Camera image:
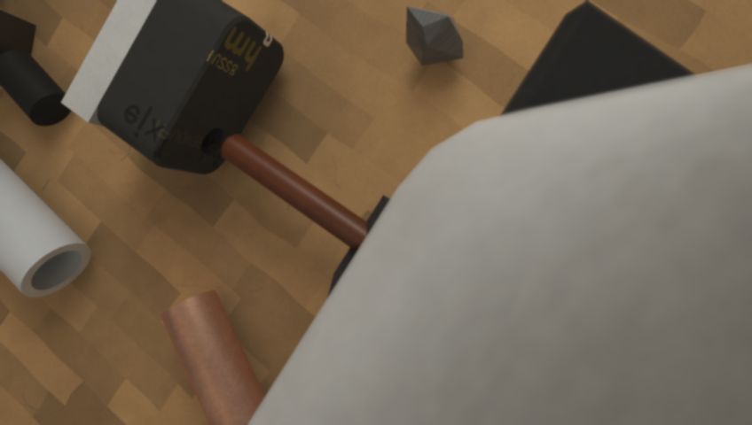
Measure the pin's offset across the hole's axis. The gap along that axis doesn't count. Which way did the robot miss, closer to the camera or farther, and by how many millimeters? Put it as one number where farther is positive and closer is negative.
-3.5 mm

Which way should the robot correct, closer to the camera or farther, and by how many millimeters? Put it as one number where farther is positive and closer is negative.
+3.5 mm

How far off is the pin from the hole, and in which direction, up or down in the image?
2.2 mm up

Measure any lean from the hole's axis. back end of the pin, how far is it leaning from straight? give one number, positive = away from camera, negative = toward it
-2.8°
